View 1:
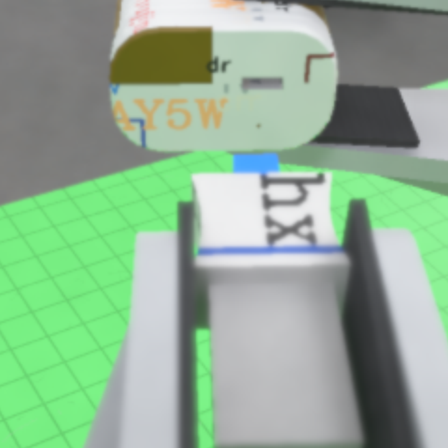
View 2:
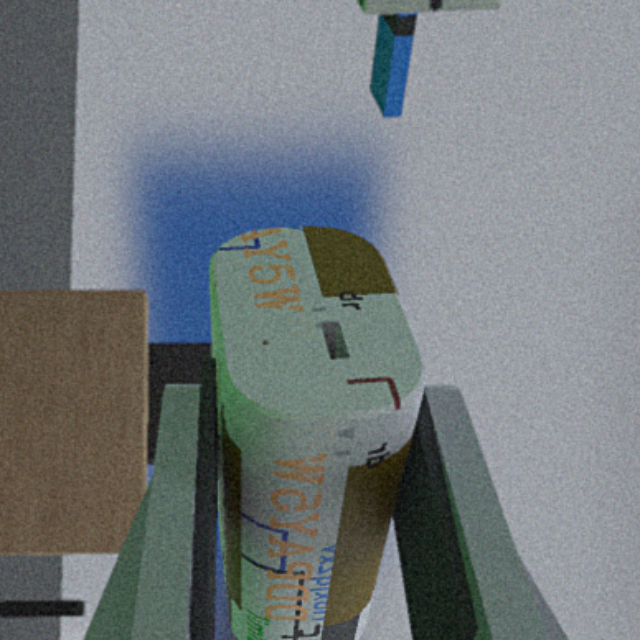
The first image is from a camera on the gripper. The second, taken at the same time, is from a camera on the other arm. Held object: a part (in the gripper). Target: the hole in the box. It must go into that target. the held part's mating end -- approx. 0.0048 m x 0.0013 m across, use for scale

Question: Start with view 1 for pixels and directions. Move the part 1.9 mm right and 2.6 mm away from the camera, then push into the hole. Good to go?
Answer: Yes. It's already straight, so go ahead.
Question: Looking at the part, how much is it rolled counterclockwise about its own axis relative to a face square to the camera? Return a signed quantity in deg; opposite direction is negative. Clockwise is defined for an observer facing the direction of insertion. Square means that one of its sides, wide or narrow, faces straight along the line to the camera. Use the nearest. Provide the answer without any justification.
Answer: -8
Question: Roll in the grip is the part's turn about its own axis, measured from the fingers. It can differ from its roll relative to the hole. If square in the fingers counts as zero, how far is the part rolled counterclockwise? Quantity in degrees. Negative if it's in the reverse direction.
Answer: 0
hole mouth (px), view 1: (262, 83)
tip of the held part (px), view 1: (255, 159)
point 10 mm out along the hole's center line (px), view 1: (267, 126)
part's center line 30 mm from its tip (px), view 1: (277, 363)
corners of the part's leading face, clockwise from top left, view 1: (233, 154), (277, 154), (276, 163), (233, 164)
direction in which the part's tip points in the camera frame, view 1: [-0.03, -0.72, 0.69]
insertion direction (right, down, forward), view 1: [-0.03, -0.72, 0.69]
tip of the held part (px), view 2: (384, 103)
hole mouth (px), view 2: (334, 339)
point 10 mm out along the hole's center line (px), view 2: (346, 242)
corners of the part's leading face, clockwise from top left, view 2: (369, 90), (385, 89), (401, 117), (383, 118)
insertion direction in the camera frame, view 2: [0.00, 0.66, 0.75]
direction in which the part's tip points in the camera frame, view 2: [0.00, 0.66, 0.75]
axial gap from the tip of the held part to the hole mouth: 19.8 mm
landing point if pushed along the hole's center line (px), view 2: (354, 322)
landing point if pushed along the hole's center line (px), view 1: (245, 67)
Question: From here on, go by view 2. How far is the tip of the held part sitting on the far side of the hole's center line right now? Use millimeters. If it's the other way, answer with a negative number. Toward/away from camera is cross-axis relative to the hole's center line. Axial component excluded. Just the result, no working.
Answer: 2.8
